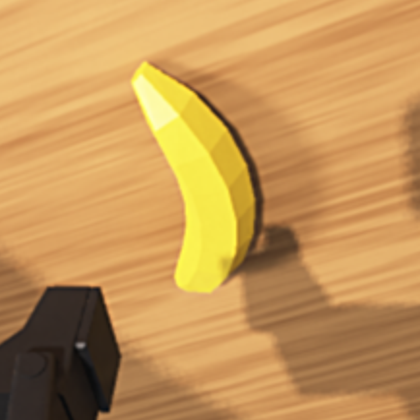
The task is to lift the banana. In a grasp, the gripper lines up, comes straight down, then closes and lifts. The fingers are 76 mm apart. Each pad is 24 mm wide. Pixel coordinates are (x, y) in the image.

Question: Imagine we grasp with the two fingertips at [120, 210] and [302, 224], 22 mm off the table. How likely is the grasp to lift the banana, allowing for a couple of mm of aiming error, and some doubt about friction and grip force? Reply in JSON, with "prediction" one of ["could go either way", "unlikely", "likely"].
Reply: {"prediction": "could go either way"}
